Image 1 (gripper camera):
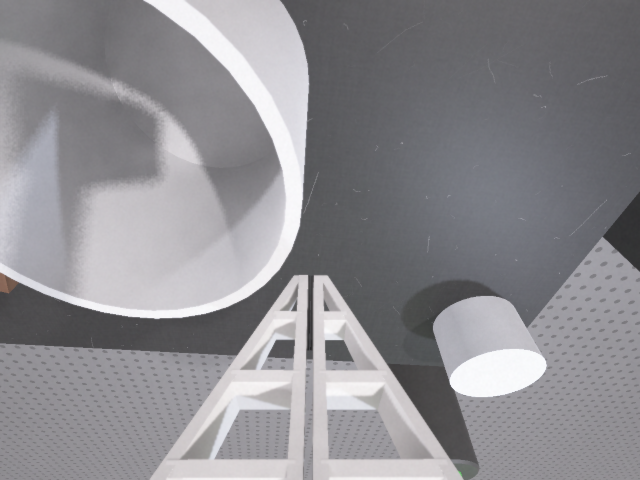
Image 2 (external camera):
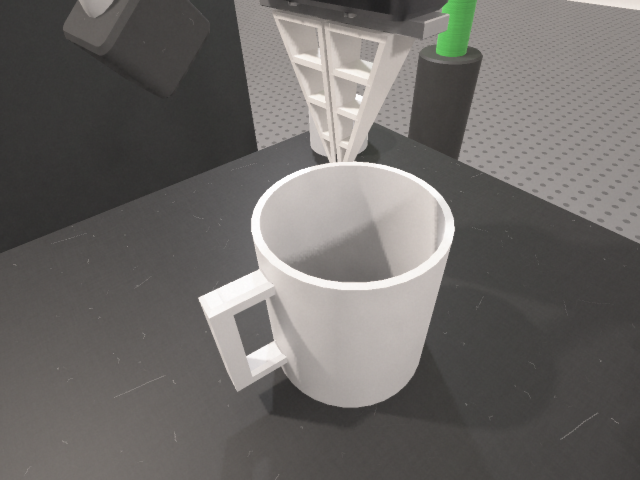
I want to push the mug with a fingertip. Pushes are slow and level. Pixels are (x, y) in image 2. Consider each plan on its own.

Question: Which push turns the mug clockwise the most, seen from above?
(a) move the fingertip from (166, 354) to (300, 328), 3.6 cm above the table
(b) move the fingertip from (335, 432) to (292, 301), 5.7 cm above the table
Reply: (b)

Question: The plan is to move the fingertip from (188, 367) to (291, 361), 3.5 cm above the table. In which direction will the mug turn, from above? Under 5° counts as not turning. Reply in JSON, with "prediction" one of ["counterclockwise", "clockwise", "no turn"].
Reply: {"prediction": "counterclockwise"}

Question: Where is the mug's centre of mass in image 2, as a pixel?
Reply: (339, 298)

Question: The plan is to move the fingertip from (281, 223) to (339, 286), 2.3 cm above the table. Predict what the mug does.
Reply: It slides, and turns clockwise by about 20° (seen from above).
